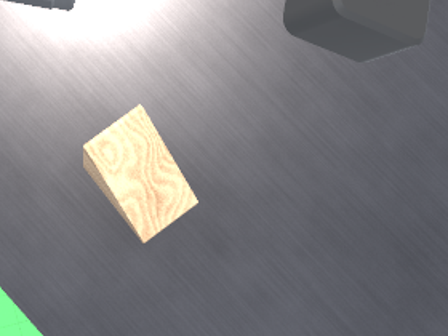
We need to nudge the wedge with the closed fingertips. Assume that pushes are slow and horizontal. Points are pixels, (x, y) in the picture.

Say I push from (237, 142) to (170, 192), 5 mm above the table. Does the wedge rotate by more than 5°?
Yes.
